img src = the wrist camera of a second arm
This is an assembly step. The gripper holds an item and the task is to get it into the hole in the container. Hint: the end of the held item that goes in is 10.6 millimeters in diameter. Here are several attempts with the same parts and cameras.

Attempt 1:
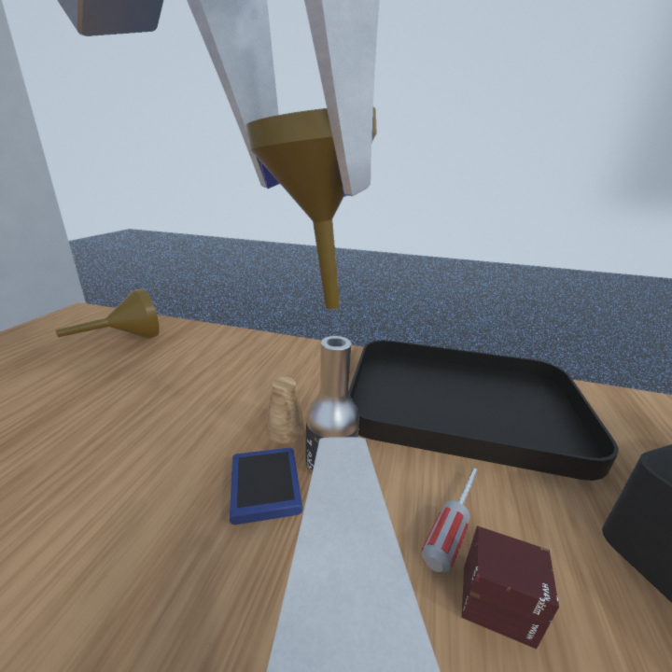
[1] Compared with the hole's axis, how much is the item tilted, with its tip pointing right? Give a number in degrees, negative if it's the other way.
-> 8.2
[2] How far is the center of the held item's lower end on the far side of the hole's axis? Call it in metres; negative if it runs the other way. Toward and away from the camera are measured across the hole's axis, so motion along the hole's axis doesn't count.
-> -0.0073
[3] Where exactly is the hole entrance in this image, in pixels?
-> (336, 342)

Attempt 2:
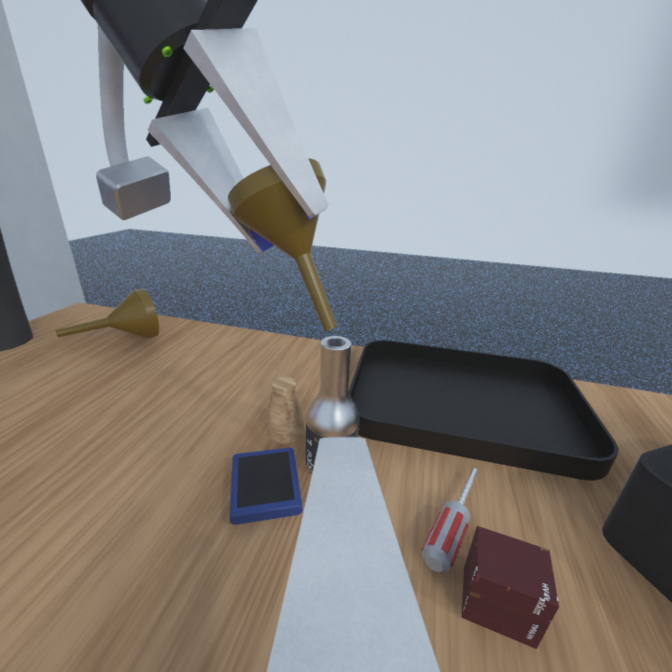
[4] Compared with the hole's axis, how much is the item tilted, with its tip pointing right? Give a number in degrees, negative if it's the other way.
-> 23.6
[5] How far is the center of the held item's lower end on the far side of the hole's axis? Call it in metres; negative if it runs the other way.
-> 0.0042
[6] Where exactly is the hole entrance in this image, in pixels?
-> (336, 342)

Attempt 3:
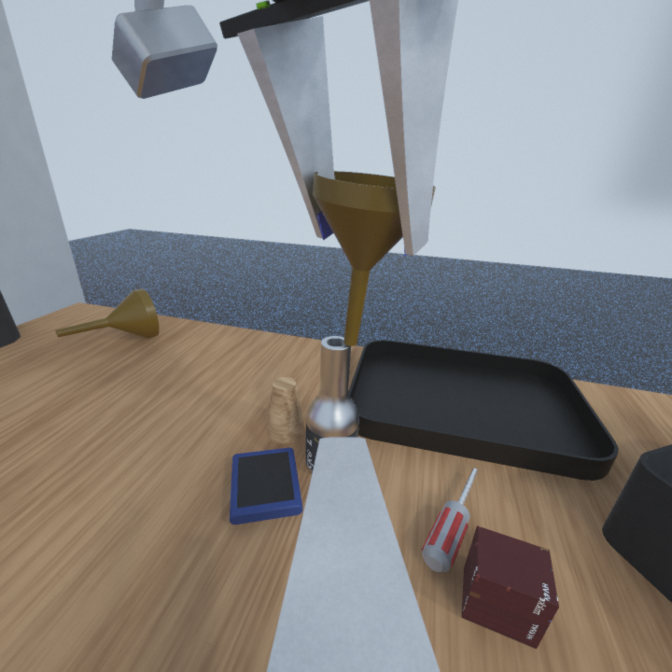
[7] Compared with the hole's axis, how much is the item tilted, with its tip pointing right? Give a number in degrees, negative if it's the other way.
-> -4.1
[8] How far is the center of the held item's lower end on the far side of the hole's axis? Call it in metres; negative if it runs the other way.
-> -0.0014
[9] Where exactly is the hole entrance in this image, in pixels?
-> (336, 342)

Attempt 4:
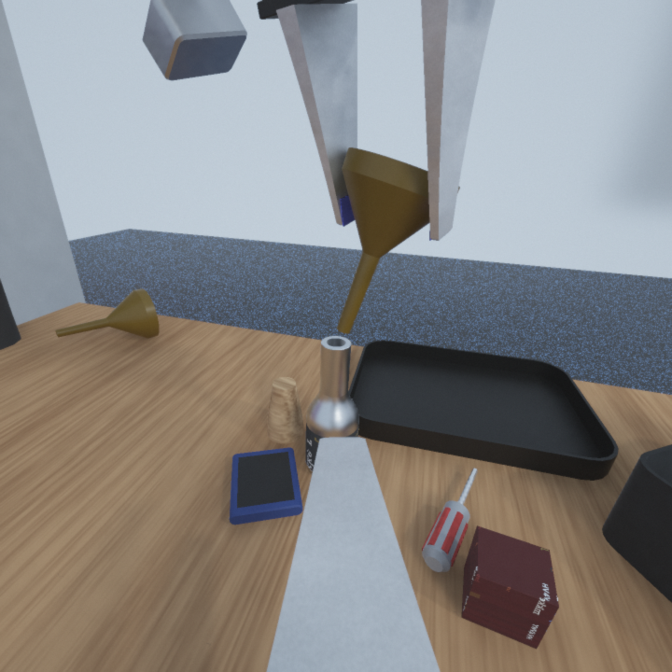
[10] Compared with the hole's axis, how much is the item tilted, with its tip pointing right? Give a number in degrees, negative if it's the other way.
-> -16.2
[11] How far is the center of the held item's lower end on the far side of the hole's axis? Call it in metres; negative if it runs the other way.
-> -0.0028
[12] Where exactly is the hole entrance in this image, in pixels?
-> (336, 342)
